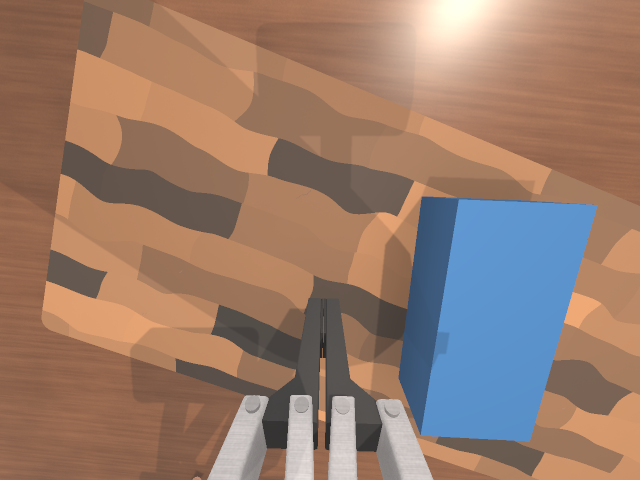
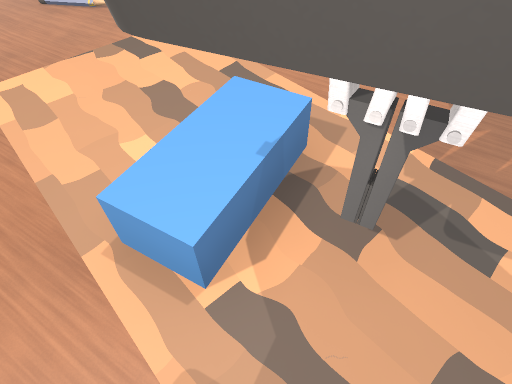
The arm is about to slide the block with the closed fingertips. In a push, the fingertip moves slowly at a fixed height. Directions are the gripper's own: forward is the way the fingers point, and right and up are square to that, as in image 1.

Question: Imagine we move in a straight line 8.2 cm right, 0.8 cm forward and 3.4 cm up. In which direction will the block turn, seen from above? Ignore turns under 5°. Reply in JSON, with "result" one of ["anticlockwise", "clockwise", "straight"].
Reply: {"result": "clockwise"}

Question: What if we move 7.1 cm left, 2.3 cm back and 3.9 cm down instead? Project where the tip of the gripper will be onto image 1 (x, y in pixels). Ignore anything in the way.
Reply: (184, 396)

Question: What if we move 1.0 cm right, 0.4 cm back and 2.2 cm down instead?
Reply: (341, 346)

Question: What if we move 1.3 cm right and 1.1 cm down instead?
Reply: (347, 326)

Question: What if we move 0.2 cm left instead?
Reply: (319, 310)

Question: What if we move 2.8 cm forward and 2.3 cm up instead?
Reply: (324, 246)

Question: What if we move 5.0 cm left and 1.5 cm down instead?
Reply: (233, 329)

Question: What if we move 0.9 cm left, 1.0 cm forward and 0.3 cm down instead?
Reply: (308, 302)
